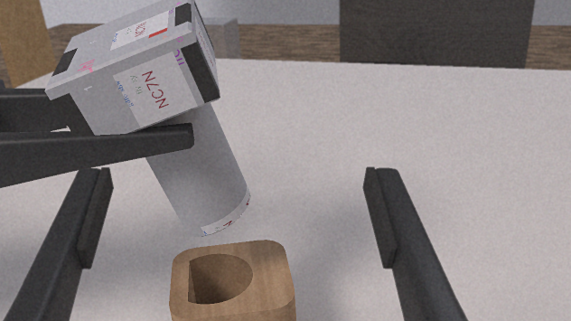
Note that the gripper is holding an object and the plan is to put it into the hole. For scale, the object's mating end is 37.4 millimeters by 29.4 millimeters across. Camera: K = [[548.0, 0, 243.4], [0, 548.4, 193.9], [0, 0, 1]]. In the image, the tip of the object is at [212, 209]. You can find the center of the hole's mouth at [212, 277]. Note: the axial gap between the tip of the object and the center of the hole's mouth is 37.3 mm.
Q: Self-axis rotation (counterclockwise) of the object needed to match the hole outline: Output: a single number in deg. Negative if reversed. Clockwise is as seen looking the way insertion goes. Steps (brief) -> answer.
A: Across its tip, its midline runs from [184, 219] to [240, 199]
Matched to the hole, that would run from [184, 219] to [240, 199]
So it's rolled about 0°
=> 0
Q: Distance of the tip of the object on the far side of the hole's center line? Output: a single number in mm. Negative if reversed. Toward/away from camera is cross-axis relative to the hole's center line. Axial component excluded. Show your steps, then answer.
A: Tip at [212, 209], hole at [212, 277]
Gap along the axis ≈ 37.3 mm
Pushed straight in, it lands at [221, 276]
Its miss has a component of 0.8 px towards the camera
Scale that way ≈ 1.26 px/mm
Offset = 0.8 / 1.26 = 0.6 mm
=> -0.6
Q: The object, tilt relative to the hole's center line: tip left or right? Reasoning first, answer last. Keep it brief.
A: Tip at [212, 209]
50 mm back along its center line: [164, 115]
If it were straight, that would be at [196, 102]
The difference has a component of 33.9 px left
At about 2.52 px/mm, that's 33.9 / 2.52 = 13.5 mm
Its top leans asin(13.5 / 50) = 16° that way, so its tip points right
=> Right
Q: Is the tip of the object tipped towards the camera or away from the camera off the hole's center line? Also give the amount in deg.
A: Away, 5°
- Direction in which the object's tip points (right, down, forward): [0.35, 0.76, 0.55]
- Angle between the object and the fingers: 75°
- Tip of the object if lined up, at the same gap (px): [202, 210]
